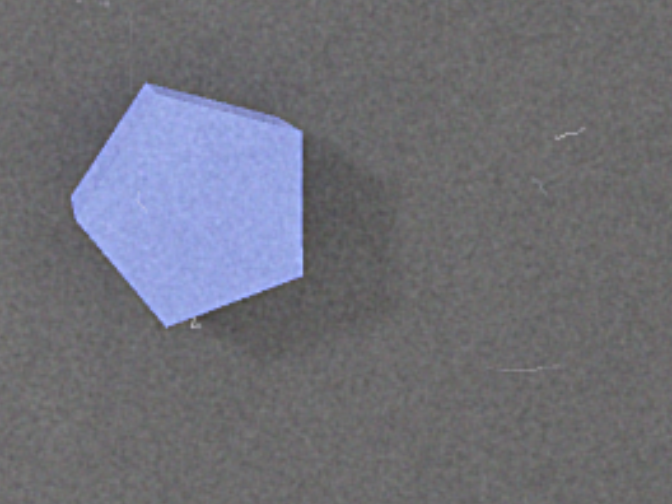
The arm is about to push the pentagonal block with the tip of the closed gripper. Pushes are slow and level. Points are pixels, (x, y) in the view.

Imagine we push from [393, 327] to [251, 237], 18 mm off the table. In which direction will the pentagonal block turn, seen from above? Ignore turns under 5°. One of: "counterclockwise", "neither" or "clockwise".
neither
